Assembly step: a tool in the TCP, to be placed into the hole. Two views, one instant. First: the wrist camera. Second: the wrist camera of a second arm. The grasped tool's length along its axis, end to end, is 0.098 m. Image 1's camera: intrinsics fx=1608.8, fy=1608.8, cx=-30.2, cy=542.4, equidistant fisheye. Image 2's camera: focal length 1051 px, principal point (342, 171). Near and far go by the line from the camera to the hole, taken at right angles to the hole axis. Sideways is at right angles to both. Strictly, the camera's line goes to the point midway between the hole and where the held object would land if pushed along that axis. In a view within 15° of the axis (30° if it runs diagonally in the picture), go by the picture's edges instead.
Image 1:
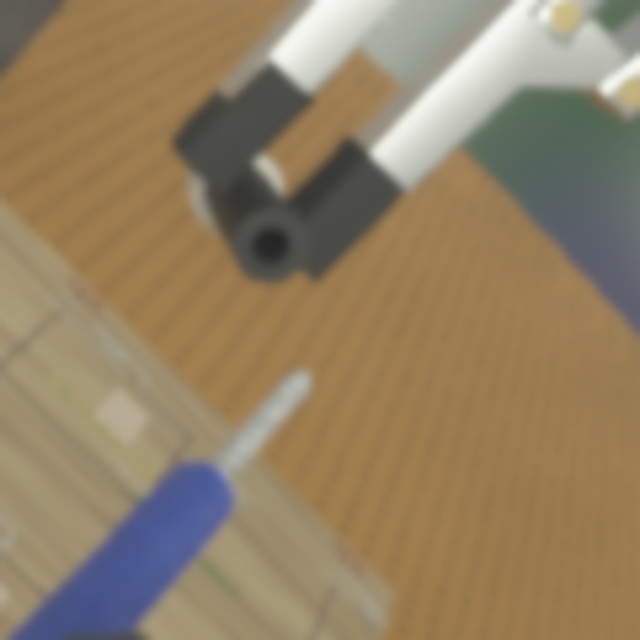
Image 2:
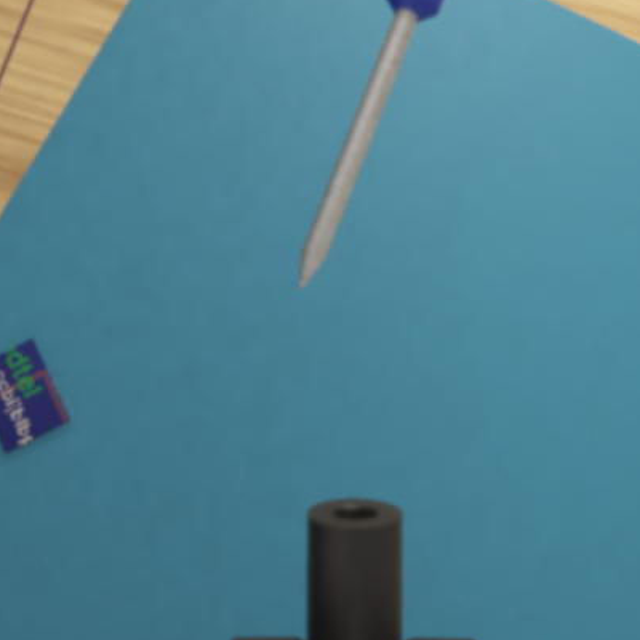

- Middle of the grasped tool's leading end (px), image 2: (299, 288)
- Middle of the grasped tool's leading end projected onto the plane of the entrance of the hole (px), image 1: (272, 310)
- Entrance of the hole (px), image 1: (271, 246)
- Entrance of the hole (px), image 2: (354, 512)
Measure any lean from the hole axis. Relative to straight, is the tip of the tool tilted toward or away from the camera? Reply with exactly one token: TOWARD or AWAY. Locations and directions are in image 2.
TOWARD
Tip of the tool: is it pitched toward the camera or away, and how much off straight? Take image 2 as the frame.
Toward, 18°
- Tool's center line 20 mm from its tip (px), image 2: (361, 131)
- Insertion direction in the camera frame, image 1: [0.00, -0.45, 0.89]
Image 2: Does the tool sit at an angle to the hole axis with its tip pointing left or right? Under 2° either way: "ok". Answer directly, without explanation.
Left
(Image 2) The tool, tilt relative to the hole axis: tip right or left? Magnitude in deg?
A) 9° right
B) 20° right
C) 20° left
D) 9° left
C
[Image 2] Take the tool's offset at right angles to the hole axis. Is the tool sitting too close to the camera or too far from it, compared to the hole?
Too far
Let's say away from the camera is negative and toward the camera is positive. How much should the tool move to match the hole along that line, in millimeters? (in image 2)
+6.2 mm
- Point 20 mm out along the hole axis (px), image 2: (355, 322)
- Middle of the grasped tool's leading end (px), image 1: (306, 373)
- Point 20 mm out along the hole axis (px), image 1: (301, 294)
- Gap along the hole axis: 23.0 mm
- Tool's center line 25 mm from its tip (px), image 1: (240, 447)
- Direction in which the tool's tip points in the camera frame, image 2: [-0.35, 0.89, -0.30]
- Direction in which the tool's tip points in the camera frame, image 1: [0.45, -0.40, 0.80]
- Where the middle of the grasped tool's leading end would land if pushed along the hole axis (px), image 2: (299, 495)
